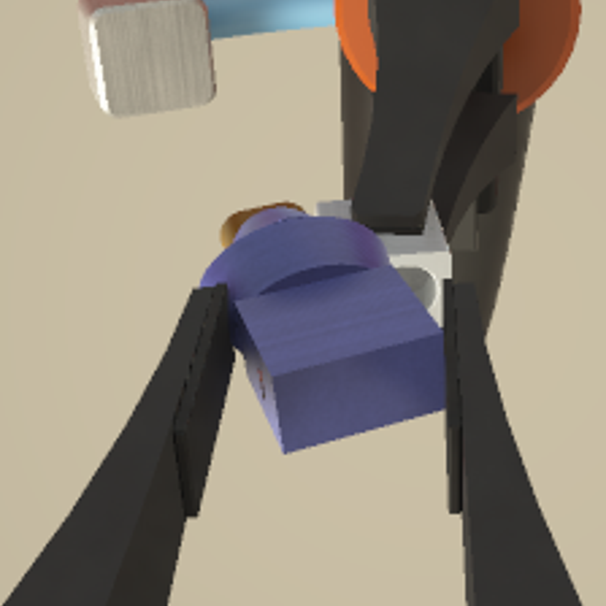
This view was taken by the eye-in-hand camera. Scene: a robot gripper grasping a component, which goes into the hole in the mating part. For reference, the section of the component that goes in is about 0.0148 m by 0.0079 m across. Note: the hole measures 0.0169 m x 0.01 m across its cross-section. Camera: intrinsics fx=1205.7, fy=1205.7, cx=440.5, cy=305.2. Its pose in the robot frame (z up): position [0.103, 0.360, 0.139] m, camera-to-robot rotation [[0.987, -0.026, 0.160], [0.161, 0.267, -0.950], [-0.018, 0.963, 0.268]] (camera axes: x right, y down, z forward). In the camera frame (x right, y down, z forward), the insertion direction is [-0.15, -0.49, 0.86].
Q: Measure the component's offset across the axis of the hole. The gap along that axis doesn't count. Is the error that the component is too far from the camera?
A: No

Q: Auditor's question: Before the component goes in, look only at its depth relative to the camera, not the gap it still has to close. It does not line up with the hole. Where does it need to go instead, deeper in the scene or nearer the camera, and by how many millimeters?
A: Deeper in the scene, 17.0 mm

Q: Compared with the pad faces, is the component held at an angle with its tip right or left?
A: Left

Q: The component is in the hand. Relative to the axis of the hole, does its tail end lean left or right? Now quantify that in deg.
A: Right, 13°

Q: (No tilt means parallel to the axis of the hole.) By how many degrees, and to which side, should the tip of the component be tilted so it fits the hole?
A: 13° to the right

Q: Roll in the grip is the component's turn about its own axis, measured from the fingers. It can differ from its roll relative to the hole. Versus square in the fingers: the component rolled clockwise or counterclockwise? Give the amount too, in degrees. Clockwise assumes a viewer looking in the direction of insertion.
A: Counterclockwise, 3°

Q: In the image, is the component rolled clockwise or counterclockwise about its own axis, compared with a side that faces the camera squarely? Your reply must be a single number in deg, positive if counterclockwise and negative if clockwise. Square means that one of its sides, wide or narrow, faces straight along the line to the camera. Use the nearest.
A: -20

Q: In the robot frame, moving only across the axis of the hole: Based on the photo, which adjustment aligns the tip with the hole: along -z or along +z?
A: +z

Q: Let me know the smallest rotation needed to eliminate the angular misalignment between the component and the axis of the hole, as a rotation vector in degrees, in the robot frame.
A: [1, -3, 12]

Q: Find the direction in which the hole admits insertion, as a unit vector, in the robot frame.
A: [0.00, -0.97, -0.24]

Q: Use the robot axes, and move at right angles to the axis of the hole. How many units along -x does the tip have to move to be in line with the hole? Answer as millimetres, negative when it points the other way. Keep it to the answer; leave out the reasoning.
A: -21.3

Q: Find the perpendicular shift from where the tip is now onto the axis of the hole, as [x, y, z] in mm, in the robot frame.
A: [21.3, -3.4, 13.6]

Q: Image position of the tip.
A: (263, 227)

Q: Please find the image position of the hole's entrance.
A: (389, 294)

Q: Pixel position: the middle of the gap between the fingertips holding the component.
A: (337, 318)

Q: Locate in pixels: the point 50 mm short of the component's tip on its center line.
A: (358, 384)

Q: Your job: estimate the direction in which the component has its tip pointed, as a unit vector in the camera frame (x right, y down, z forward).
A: [-0.37, -0.46, 0.81]

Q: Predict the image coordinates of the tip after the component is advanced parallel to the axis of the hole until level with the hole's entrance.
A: (263, 222)
